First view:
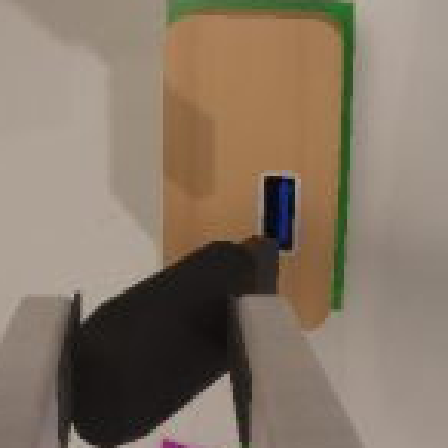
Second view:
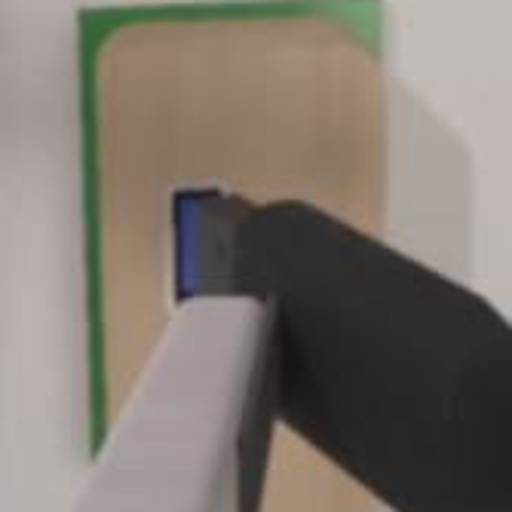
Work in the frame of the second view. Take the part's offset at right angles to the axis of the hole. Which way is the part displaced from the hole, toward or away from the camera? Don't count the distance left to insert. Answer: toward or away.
toward

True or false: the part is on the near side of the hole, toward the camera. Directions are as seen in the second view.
True

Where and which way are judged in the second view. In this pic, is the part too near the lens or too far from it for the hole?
Too near

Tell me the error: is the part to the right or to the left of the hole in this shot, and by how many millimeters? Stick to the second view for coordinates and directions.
To the right, 1.5 millimeters

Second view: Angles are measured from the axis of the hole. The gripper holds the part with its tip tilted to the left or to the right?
The tip is tilted to the left.
